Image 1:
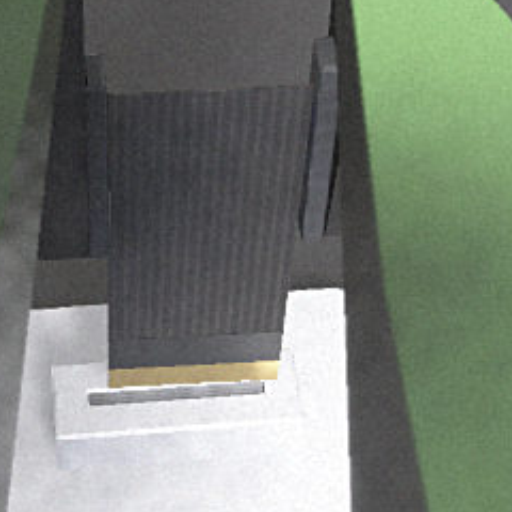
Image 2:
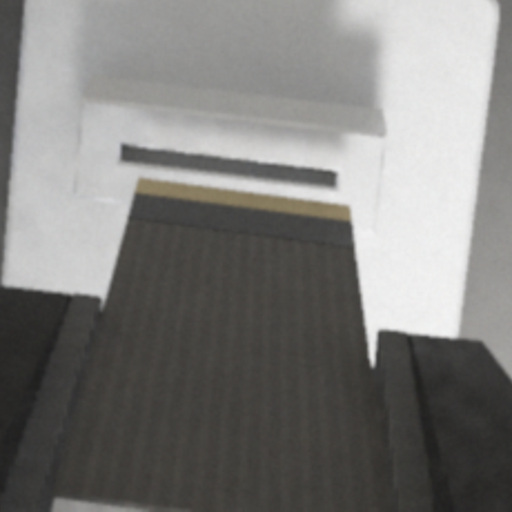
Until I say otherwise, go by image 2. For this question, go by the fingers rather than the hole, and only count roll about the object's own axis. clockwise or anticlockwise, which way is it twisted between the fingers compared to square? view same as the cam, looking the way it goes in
clockwise
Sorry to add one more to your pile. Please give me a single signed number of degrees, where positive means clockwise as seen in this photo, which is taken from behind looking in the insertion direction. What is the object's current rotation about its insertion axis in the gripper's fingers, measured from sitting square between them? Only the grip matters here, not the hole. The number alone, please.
2
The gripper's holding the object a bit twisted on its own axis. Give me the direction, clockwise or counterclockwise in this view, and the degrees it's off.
Clockwise, 2°
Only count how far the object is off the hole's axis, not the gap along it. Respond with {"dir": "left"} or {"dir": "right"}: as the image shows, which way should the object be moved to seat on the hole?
{"dir": "left"}
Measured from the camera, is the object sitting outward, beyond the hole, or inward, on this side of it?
Outward
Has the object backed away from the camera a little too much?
Yes
